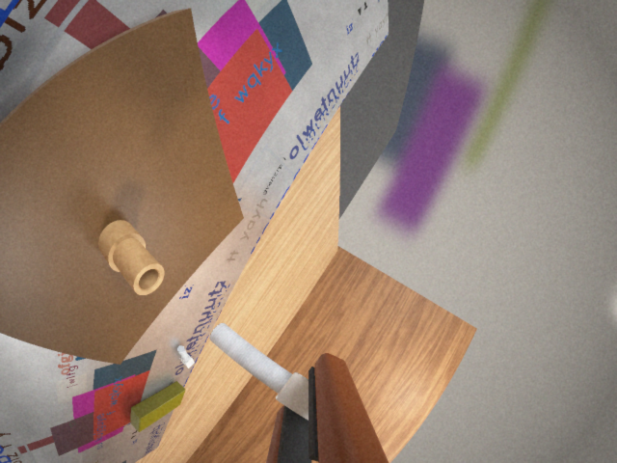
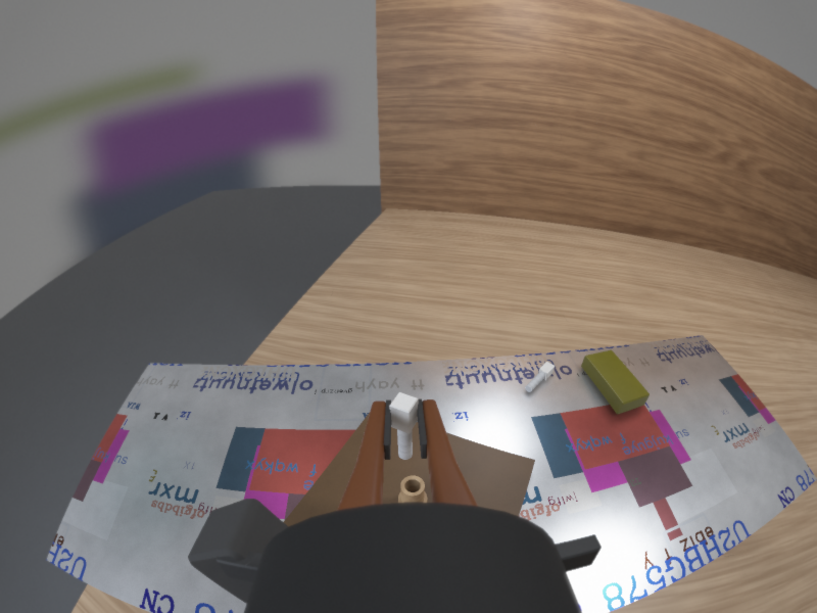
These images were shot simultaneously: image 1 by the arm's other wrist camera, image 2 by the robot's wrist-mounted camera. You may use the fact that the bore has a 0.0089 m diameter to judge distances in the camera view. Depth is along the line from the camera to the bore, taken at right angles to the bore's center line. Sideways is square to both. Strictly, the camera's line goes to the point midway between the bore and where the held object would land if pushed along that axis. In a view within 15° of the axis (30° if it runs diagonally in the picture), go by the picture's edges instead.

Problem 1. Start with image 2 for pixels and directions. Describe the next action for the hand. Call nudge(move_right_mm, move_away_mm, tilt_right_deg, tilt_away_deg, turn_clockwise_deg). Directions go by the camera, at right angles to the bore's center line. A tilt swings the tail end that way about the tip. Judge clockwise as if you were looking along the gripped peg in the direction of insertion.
nudge(3.6, -1.3, 0, 0, 0)
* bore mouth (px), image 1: (149, 280)
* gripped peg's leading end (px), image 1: (216, 331)
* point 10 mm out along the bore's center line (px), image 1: (165, 297)
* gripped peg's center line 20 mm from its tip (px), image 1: (269, 372)
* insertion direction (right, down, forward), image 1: [-0.83, -0.49, 0.27]
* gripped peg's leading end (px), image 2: (405, 454)
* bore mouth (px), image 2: (412, 485)
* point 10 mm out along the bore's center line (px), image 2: (412, 477)
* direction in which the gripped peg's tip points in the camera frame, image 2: [0.01, 0.85, 0.53]
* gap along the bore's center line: 31.6 mm
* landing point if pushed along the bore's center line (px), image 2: (406, 483)
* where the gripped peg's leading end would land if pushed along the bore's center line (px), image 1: (155, 271)
